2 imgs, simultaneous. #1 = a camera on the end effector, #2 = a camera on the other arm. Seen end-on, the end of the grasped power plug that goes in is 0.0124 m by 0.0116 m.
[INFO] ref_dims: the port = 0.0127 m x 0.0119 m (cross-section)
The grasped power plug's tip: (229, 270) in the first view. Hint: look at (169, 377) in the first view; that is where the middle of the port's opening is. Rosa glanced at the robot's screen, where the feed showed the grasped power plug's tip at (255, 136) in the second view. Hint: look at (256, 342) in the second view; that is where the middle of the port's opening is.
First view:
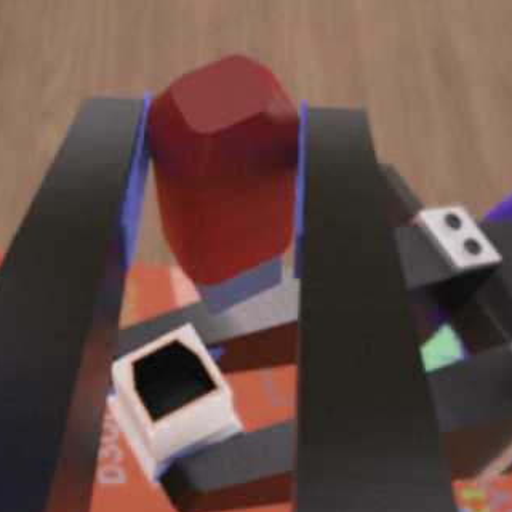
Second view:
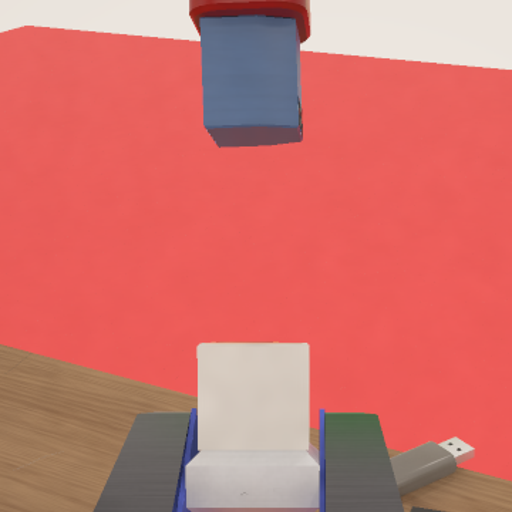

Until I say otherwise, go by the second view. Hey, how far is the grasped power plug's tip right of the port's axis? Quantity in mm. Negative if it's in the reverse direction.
0.0
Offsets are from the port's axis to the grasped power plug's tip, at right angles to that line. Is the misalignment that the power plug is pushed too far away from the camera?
No
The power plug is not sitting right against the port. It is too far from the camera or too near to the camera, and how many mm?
Too near to the camera, by 12.6 mm.
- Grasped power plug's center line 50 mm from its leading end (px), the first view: (222, 96)
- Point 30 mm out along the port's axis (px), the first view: (159, 300)
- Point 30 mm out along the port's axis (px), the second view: (255, 127)
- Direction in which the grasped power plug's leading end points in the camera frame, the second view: [0.03, 1.00, 0.06]
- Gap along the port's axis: 26.5 mm
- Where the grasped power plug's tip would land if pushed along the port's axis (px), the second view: (256, 343)
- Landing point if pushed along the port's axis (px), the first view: (231, 340)
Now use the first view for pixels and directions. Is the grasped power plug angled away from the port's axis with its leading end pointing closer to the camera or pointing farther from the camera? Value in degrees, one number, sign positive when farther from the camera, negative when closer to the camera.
2
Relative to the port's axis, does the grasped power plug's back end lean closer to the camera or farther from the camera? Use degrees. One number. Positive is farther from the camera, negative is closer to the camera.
-2
